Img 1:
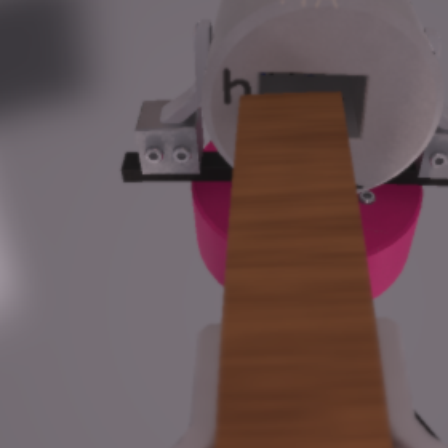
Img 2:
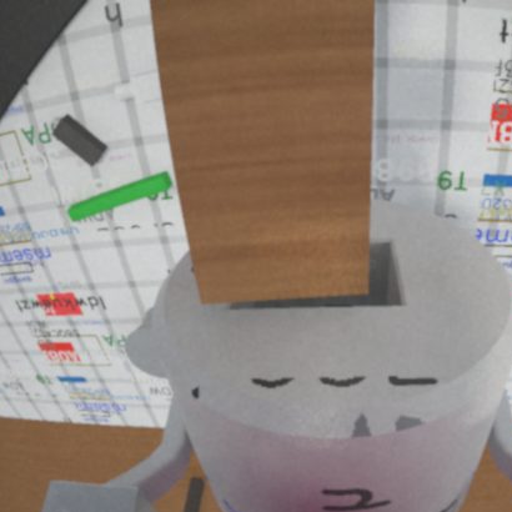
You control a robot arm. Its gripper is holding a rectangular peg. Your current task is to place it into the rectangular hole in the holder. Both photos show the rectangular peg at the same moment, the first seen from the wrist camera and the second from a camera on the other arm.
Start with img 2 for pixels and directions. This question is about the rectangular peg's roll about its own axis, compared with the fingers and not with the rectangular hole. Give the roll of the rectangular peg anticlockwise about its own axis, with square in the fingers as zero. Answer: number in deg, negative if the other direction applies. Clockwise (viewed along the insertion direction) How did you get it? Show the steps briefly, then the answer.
Across its tip, its midline runs from (208,272) to (361,262)
Square in the fingers, that would run from (208,272) to (361,262)
So it's rolled about 0°
So: 0
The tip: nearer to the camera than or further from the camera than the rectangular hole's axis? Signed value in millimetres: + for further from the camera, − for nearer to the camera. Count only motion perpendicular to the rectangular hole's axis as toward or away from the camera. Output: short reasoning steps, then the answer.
Img 2: tip at (284,266), rectangular hole at (316,269)
Img 1: tip at (291,121), rectangular hole at (311,107)
Let g be the gap along the axis, d the offset away from img 2's camera, and s the offset to the right in img 2
s ≈ -4.5 mm
In img 2 it looks 0.7 mm out along the axis: 0.83 g + 0.56 d + 0.02 s = 0.7
In img 1 it looks 2.8 mm out along the axis: 0.52 g - 0.85 d + 0.03 s = 2.8
Solving: g = 2.3 mm, d = -2.0 mm
So: -2.0
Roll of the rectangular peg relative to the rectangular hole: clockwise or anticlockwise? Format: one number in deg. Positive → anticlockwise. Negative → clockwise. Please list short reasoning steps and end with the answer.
Across its tip, its midline runs from (208,272) to (361,262)
Matched to the rectangular hole, that would run from (209,269) to (361,265)
So it's rolled about 4° anticlockwise
So: 4
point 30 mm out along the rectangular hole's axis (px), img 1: (318,192)
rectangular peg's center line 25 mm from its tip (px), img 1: (293,192)
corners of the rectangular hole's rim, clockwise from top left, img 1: (258,73), (367,76), (359,139), (258,137)
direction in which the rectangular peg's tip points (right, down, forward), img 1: [-0.03, -0.75, 0.66]
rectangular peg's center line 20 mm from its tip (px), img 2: (273,127)
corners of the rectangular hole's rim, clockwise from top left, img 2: (245,243), (390,239), (402,303), (228,307)
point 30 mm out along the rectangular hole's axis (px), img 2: (308,60)
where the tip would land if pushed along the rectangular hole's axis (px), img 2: (285,280)
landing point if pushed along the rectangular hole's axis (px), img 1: (291,116)
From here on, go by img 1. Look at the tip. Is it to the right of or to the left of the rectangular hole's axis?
left
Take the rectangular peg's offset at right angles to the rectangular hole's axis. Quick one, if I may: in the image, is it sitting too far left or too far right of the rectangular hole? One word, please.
left
